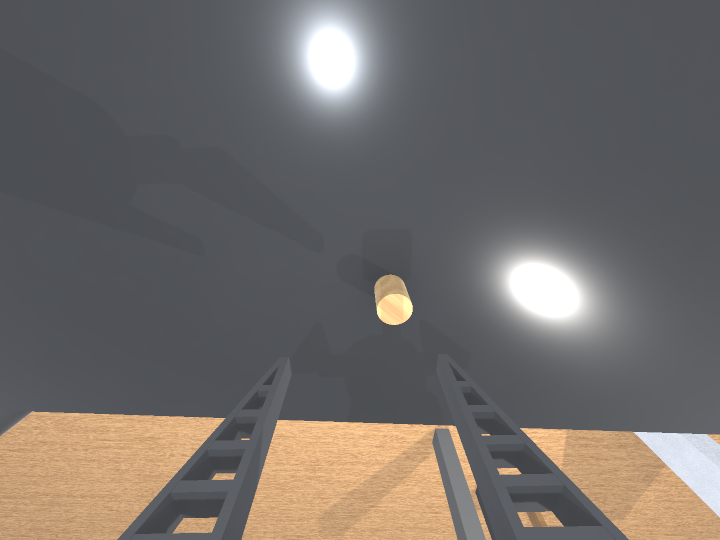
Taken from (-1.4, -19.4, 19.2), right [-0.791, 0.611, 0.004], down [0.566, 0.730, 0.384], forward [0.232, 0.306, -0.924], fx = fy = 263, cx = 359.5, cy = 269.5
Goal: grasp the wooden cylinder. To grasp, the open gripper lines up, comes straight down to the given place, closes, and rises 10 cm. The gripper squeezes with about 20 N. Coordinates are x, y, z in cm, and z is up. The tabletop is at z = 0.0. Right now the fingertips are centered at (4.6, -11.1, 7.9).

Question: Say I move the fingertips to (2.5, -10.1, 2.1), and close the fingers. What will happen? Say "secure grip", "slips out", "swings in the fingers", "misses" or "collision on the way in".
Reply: secure grip

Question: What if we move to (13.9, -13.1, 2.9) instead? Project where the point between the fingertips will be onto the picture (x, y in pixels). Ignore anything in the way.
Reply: (253, 359)

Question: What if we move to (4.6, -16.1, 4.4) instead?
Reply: (312, 271)
